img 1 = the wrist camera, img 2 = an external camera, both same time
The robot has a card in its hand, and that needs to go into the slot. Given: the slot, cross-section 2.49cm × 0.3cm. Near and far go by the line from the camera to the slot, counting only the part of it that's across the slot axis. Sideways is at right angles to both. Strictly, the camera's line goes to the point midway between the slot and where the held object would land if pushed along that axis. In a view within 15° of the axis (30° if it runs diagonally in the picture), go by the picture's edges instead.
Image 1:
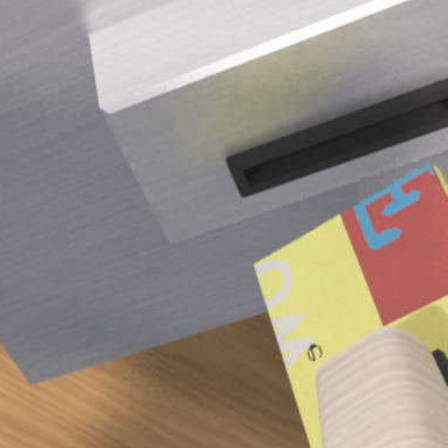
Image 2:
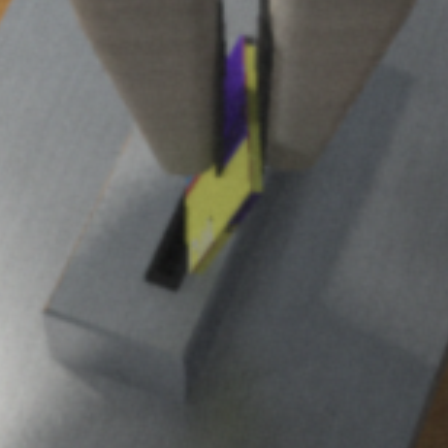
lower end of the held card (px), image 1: (341, 217)
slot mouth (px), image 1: (345, 143)
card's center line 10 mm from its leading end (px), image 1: (370, 295)
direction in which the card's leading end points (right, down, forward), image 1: [-0.11, -0.78, 0.61]
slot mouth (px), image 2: (192, 212)
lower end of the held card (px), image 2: (192, 203)
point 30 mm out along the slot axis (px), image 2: (192, 108)
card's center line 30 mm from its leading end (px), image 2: (247, 119)
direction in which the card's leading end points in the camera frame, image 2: [-0.22, 0.26, 0.94]
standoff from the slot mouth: 1.0 cm
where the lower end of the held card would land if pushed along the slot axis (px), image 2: (192, 234)
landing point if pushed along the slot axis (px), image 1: (318, 163)
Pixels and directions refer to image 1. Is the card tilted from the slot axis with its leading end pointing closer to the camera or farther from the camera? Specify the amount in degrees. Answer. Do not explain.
closer, 16°
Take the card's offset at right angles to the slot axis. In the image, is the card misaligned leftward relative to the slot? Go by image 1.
Yes
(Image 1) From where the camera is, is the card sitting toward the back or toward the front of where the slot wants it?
back
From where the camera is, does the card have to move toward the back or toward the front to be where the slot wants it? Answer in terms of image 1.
front
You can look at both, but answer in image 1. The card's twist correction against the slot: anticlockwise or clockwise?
The twist correction is clockwise.
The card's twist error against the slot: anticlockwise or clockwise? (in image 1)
The twist error is anticlockwise.
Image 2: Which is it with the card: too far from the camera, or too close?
Too close to the camera, 4 mm.
